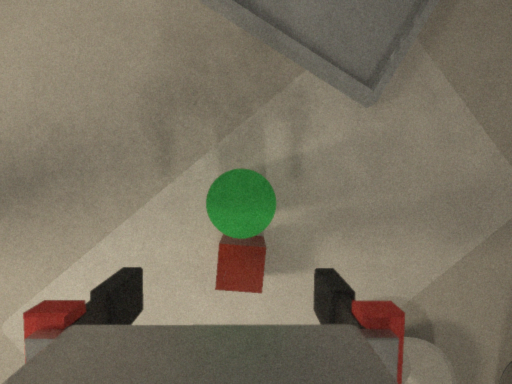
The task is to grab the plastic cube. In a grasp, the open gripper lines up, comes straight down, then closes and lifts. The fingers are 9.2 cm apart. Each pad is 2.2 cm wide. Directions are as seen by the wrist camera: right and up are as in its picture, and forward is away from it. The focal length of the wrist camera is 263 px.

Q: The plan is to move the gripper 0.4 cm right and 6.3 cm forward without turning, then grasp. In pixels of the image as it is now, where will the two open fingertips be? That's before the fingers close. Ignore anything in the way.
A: (183, 259) and (301, 259)

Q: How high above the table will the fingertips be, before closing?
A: 2.3 cm

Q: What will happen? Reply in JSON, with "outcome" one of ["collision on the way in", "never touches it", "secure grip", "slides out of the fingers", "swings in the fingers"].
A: {"outcome": "secure grip"}
